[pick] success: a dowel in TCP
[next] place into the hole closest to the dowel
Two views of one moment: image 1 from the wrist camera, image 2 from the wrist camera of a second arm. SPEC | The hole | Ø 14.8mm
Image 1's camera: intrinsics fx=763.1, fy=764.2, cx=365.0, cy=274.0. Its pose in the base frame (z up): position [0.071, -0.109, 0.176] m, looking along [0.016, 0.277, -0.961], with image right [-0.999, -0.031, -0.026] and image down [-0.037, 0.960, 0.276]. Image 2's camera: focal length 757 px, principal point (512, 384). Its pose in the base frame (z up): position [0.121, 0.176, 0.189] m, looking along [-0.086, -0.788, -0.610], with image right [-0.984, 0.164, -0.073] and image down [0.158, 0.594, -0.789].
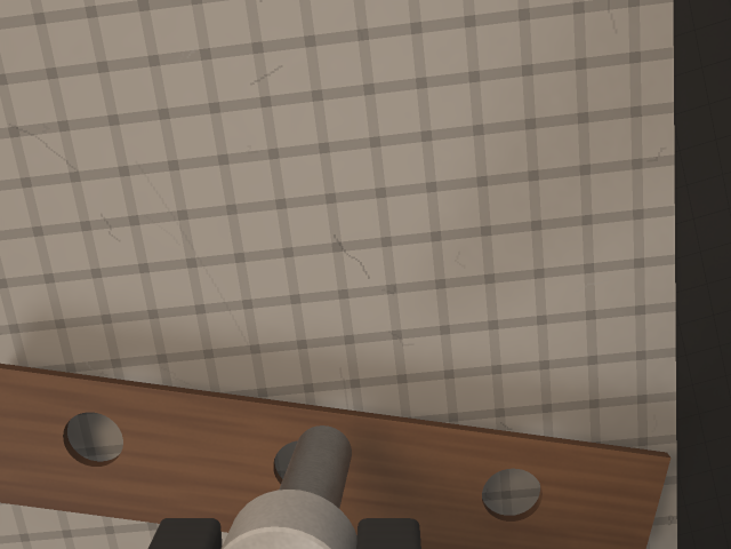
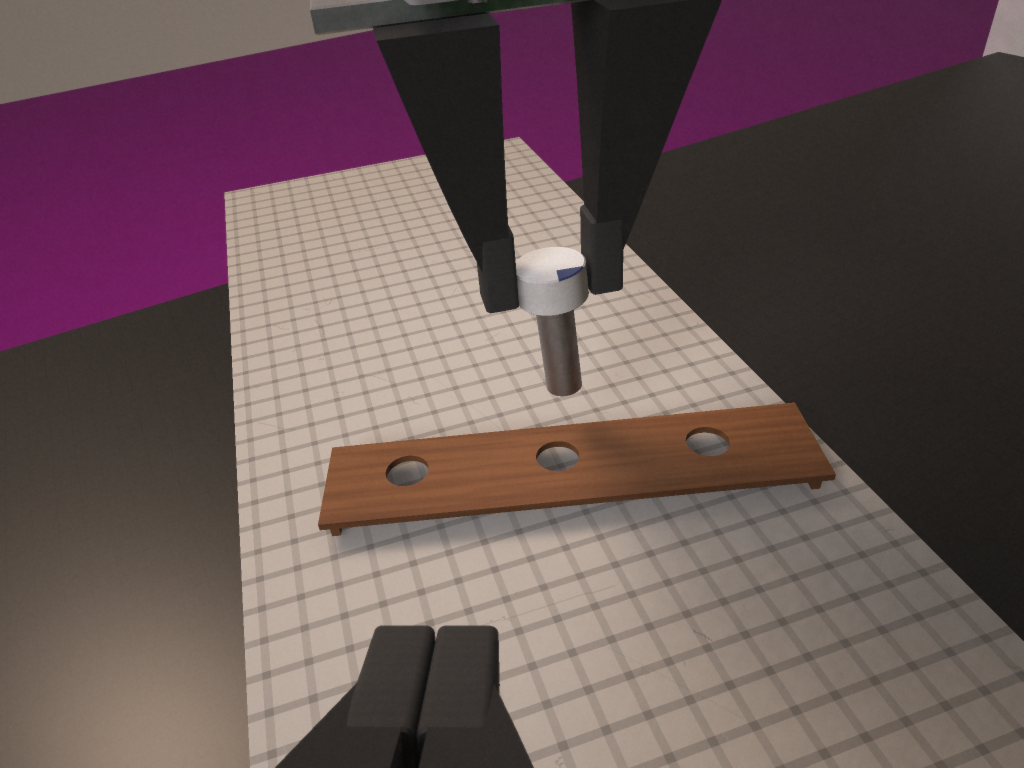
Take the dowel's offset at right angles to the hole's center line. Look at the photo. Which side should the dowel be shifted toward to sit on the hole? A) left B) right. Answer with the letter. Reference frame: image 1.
A

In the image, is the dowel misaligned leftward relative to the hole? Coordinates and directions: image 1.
No

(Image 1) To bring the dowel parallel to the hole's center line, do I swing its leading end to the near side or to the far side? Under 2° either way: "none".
none

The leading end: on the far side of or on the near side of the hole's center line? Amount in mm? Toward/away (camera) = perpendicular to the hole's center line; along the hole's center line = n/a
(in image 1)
15.6 mm to the near side

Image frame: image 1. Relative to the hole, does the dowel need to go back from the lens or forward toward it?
Back from the lens, 15.6 mm.

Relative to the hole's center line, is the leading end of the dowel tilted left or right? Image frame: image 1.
right

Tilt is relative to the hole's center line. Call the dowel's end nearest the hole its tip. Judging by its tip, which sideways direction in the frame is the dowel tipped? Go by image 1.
Right
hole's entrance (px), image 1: (303, 467)
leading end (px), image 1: (323, 451)
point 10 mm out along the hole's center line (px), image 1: (298, 490)
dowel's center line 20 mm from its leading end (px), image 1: (308, 500)
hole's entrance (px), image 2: (557, 455)
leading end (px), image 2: (564, 385)
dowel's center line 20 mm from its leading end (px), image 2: (558, 337)
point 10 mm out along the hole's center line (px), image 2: (556, 434)
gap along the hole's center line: 18.3 mm
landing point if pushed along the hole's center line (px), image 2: (565, 425)
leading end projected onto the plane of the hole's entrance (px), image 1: (329, 413)
